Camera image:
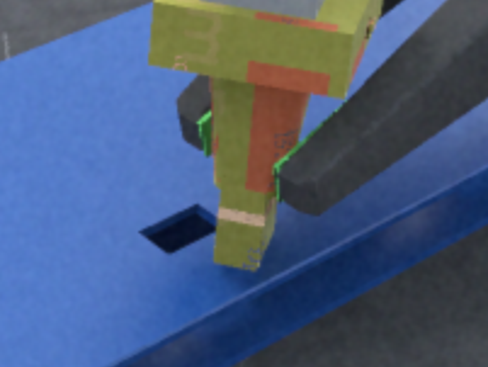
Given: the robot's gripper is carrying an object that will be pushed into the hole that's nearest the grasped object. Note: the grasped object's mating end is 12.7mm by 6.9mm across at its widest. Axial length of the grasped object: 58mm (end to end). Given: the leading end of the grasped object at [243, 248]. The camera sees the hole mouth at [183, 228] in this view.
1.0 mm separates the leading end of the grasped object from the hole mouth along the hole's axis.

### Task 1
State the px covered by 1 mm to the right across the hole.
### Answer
6.3

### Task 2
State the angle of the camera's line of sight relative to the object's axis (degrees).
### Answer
60 degrees

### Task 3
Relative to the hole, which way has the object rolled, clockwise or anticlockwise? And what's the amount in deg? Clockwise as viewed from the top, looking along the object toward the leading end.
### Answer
anticlockwise, 32 degrees

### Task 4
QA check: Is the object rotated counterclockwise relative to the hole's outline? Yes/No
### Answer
Yes

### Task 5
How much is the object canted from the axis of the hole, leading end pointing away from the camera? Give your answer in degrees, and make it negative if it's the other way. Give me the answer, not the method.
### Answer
-7

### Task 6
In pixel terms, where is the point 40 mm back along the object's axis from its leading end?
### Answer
[271, 9]

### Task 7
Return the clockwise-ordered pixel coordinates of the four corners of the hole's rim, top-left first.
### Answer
[137, 231], [197, 203], [228, 225], [168, 254]

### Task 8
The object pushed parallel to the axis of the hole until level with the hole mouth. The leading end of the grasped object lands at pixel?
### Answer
[242, 253]

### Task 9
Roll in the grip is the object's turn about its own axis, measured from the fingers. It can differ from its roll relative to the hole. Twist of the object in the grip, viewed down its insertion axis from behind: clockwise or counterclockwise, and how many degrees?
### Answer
Counterclockwise 29°

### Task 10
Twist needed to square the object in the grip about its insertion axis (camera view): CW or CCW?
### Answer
CW

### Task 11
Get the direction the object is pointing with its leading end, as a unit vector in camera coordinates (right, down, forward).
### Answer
[-0.04, 0.87, 0.49]

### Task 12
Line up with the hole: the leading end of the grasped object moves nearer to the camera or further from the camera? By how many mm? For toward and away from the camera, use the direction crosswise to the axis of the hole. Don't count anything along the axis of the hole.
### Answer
further, 4.4 mm

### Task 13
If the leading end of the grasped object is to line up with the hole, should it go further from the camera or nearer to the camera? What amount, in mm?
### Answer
further, 4.4 mm

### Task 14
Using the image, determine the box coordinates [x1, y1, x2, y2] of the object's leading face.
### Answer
[214, 226, 272, 271]

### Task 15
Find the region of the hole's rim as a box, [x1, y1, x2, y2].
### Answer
[137, 203, 228, 254]

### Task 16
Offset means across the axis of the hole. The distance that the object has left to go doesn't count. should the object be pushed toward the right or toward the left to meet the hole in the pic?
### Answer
toward the left

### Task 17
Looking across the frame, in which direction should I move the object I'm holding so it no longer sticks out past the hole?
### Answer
To the left.

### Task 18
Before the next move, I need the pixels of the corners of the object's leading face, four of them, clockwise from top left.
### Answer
[231, 226], [272, 234], [255, 271], [214, 262]

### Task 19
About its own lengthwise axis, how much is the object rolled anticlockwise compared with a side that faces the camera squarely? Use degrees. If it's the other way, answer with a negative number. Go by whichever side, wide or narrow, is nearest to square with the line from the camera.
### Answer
-9

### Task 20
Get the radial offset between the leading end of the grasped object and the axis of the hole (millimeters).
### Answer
10.7 mm
